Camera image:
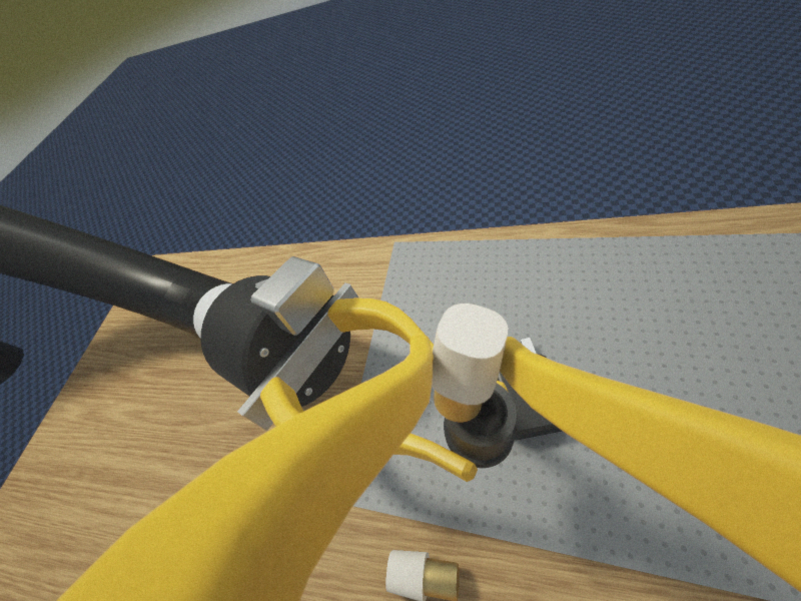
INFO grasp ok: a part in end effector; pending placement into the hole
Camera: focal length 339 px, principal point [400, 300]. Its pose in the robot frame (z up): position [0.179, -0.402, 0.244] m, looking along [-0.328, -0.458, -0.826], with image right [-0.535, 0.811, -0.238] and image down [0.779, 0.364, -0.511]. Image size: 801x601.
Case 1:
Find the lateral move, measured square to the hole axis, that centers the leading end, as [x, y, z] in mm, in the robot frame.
[-4.4, 6.5, -0.7]
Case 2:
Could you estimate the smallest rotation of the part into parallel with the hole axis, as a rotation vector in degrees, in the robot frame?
[3, 11, 0]
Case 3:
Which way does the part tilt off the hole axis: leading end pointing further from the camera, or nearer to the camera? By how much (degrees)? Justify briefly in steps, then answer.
If it were straight, the part would be seen about 22° from end-on
It's seen about 31° from end-on
Its back end leans 31 - 22 = 9° further from the camera, so its leading end points nearer to the camera
Answer: nearer, 9°
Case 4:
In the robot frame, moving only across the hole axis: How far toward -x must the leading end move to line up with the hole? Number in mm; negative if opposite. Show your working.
Move to the right ≈ 7.8 mm, along [-0.46, 0.88, -0.07]
Move further from the camera ≈ 0.9 mm, along [-0.87, -0.47, -0.13]
x: 7.8 × -0.46 + 0.9 × -0.87 = -4.4 mm
Answer: 4.4
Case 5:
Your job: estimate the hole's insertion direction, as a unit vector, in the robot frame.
[0.15, 0.00, -0.99]
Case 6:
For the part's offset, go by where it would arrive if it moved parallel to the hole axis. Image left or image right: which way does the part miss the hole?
Image left
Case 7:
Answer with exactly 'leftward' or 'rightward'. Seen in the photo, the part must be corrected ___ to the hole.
rightward
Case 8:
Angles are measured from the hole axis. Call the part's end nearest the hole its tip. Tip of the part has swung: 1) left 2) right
1
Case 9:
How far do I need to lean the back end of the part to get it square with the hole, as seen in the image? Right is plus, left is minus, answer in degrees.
-8°
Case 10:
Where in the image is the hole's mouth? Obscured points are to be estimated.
[479, 409]
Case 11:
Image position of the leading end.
[457, 400]
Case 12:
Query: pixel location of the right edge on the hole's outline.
[505, 411]
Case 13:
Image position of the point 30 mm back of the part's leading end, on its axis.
[468, 345]
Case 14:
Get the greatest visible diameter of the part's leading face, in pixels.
46 px
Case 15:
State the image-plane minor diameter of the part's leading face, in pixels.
39 px
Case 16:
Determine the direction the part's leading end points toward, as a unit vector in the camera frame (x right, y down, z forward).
[0.01, 0.72, 0.69]
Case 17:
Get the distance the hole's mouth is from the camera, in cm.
13.2 cm
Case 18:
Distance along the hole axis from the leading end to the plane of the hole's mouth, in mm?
9.6 mm
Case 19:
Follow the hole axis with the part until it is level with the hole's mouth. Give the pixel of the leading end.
[457, 410]
